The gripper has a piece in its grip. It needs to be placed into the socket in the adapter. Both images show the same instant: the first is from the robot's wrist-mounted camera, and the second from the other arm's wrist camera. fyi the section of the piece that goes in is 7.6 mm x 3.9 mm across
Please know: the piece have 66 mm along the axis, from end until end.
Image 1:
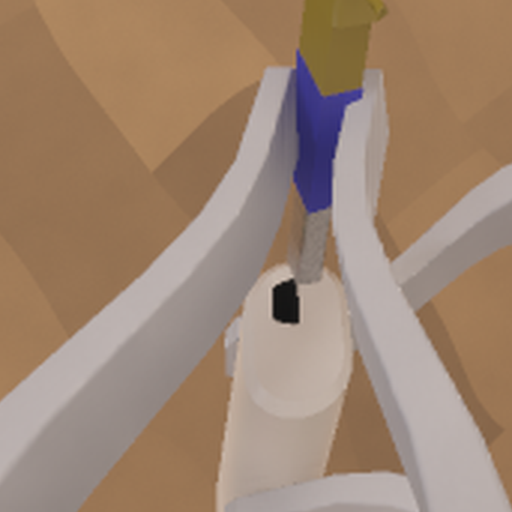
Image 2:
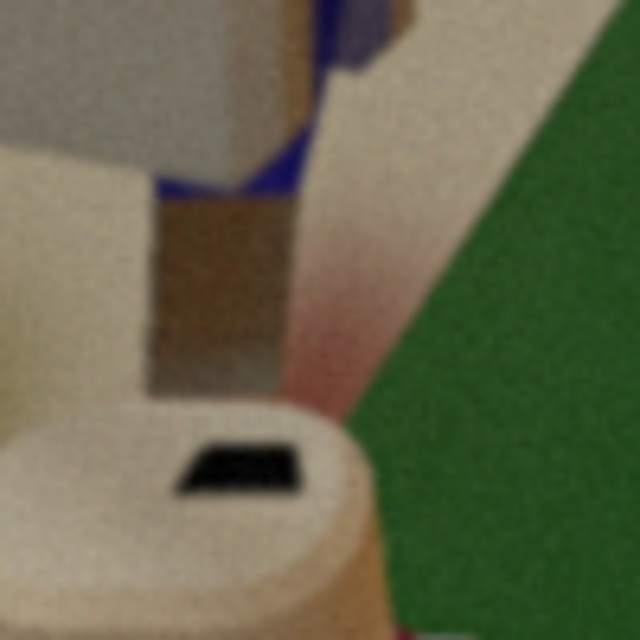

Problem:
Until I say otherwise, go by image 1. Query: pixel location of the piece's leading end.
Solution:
(302, 267)

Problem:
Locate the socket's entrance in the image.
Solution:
(285, 301)

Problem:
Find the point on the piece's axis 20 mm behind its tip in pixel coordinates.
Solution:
(315, 171)

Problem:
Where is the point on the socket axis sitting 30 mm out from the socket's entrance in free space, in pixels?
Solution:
(306, 191)

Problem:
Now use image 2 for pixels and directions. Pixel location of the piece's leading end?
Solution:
(210, 374)

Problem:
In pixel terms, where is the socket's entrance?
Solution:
(243, 469)

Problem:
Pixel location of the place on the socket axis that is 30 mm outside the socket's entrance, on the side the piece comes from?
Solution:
(166, 80)

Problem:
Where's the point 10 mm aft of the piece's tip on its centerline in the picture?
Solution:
(220, 247)

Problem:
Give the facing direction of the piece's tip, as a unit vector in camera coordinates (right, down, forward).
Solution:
[-0.19, 0.80, 0.58]

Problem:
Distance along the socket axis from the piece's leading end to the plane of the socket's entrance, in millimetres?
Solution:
10 mm

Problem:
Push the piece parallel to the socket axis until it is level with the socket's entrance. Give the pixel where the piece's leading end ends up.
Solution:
(234, 490)

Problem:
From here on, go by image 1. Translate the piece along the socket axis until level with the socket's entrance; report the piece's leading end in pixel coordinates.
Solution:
(295, 302)

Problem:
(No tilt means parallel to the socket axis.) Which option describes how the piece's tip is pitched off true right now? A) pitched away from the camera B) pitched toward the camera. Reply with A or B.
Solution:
B

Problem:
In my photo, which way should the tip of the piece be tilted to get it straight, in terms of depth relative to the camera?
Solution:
Away from the camera

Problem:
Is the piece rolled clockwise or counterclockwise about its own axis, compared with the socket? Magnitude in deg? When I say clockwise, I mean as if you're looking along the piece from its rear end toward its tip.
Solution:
14 degrees counterclockwise

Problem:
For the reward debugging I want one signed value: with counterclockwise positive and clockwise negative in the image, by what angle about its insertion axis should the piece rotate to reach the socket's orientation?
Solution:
-14°

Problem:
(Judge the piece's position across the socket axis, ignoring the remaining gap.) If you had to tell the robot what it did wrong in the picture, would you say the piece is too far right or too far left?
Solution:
I'd say it's too far right.

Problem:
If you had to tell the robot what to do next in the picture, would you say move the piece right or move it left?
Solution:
I'd say move it left.

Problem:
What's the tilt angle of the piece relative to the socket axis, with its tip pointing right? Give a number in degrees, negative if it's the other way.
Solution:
2

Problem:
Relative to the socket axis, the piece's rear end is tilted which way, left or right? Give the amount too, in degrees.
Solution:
2 degrees left
